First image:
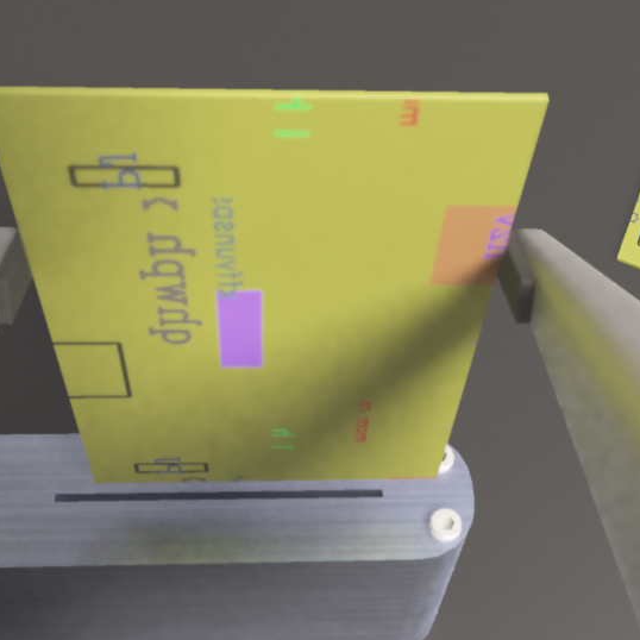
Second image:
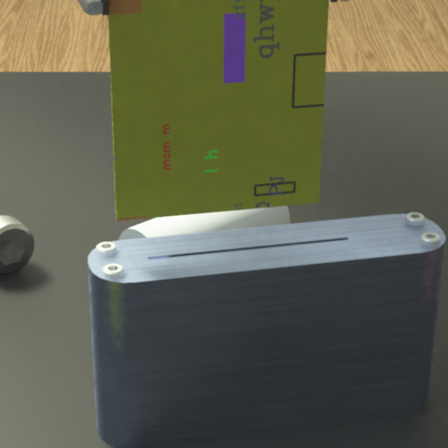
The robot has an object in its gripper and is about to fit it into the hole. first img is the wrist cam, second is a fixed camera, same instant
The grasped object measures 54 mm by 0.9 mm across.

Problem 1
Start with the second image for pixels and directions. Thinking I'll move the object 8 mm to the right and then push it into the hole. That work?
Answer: Yes. It's already straight, so go ahead.
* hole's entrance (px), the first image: (220, 495)
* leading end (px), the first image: (267, 478)
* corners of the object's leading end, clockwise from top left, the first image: (104, 478), (427, 474), (428, 479), (103, 483)
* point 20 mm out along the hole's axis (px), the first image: (216, 441)
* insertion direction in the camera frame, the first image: [-0.06, 0.61, 0.79]
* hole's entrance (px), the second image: (249, 248)
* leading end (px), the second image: (219, 211)
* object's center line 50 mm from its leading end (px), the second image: (220, 26)
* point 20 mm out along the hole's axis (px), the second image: (251, 179)
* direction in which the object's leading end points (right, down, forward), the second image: [-0.02, 0.87, 0.49]
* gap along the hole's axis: 11 mm
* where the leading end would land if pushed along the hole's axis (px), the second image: (219, 247)
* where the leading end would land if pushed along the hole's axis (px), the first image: (267, 506)
